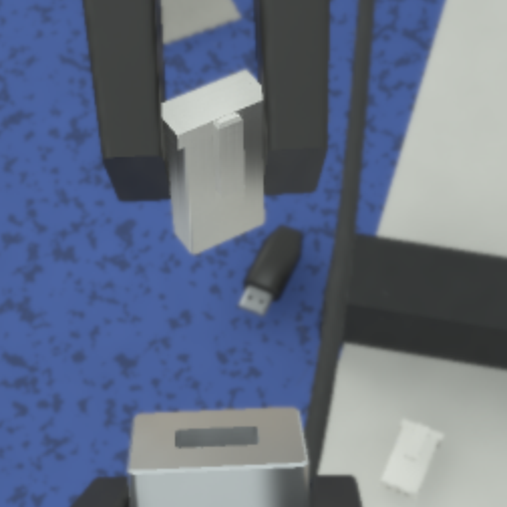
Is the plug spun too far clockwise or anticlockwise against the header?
anticlockwise

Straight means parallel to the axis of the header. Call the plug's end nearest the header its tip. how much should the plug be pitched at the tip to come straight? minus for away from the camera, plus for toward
+29°

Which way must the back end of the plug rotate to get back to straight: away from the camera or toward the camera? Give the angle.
Away from the camera, 29°

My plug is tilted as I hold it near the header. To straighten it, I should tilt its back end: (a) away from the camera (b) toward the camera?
a

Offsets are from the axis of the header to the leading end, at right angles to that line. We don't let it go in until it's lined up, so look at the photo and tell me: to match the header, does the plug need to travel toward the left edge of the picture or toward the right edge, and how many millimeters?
Toward the left edge, 2 mm

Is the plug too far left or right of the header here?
right

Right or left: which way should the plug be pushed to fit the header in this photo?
It should be pushed to the left.

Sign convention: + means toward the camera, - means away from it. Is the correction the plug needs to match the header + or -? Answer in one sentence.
The correction is +.

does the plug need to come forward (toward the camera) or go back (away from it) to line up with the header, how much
forward, 5 mm

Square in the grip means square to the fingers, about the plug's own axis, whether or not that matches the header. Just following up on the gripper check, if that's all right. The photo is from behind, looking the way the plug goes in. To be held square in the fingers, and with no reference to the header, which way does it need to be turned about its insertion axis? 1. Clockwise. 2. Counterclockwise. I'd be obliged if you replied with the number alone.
1

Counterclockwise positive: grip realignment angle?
-28°
